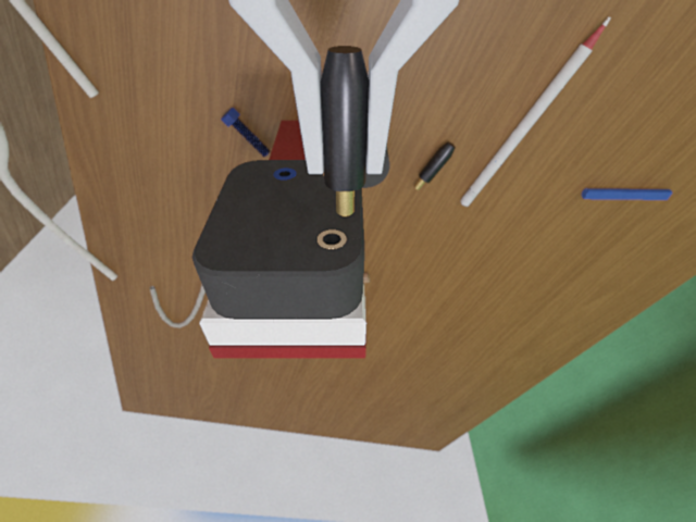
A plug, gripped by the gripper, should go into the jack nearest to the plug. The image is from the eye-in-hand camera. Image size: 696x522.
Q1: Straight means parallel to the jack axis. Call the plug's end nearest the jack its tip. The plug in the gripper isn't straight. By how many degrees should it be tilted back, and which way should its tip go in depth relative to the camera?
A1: 2°, tip away from the camera
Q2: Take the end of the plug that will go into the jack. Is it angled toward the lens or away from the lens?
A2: Toward the lens
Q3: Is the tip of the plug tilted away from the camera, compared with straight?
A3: No
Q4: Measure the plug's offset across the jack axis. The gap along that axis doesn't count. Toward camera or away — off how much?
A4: 3.2 mm away from the camera.
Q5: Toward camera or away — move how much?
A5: 3.2 mm toward the camera.
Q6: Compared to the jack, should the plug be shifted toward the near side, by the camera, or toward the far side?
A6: Toward the near side, 3.2 mm.
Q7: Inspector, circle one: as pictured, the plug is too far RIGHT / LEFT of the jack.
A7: Right
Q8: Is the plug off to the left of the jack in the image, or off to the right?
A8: It's off to the right.
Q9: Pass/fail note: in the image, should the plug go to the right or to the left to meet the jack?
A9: To the left
